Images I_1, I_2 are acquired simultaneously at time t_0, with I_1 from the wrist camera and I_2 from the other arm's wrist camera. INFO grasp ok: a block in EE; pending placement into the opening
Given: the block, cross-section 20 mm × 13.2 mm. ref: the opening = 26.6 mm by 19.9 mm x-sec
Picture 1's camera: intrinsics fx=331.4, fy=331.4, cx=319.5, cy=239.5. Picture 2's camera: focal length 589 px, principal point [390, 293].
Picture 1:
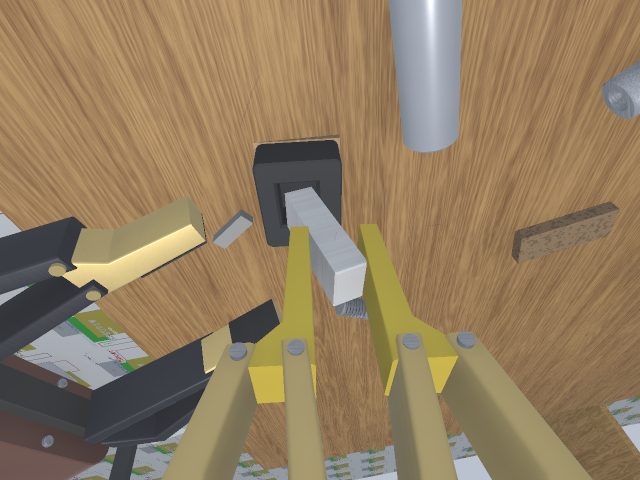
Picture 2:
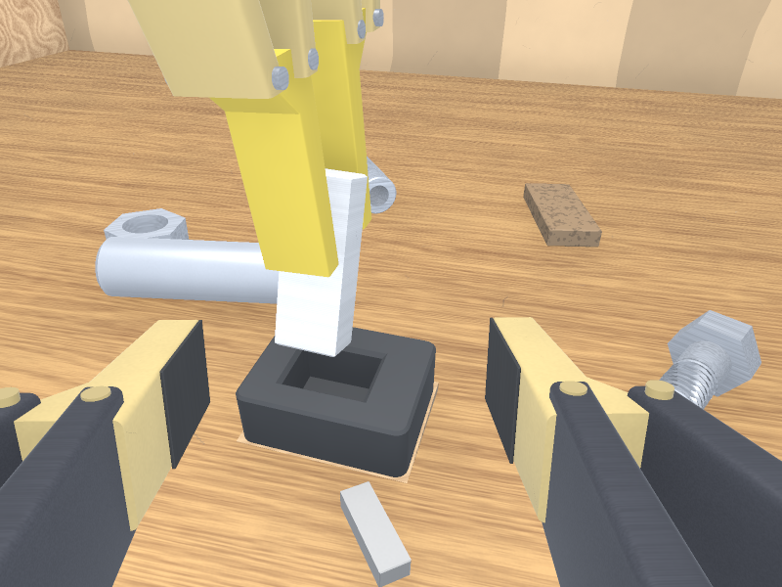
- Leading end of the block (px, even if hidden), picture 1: [298, 206]
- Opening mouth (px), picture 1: [298, 205]
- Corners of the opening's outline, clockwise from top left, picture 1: [276, 185], [317, 182], [319, 224], [282, 226]
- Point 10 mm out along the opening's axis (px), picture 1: [299, 218]
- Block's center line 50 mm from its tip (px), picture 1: [346, 279]
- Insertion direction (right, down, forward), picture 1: [-0.06, -0.69, 0.72]
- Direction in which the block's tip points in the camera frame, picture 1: [-0.41, -0.63, 0.66]
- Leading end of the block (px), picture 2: [313, 344]
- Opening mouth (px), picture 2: [333, 368]
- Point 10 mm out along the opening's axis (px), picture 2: [331, 344]
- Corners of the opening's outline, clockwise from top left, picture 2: [306, 340], [382, 355], [363, 398], [281, 381]
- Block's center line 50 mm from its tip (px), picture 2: [326, 183]
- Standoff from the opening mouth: 8.2 mm
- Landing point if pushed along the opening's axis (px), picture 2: [315, 364]
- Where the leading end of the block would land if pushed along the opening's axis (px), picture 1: [298, 196]
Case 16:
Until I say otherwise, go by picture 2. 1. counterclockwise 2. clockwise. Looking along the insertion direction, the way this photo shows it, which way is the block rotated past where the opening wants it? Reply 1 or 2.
2
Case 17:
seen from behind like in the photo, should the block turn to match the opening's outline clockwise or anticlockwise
anticlockwise
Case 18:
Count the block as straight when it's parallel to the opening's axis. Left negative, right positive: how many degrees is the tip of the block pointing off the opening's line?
-9°
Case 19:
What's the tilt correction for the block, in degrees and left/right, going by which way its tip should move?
9° right
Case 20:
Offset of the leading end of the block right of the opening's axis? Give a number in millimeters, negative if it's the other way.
-5.5
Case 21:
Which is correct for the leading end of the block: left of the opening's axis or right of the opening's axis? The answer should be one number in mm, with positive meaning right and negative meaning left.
-5.5
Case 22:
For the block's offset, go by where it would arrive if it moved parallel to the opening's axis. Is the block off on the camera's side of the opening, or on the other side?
the other side
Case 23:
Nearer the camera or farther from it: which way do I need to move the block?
Nearer the camera.
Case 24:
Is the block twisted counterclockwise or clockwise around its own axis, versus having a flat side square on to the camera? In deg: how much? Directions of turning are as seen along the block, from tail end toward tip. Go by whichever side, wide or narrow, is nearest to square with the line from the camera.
Clockwise, 23 deg
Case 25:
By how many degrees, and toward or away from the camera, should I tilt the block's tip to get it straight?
19 degrees, away from the camera.
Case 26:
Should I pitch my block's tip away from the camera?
Yes.
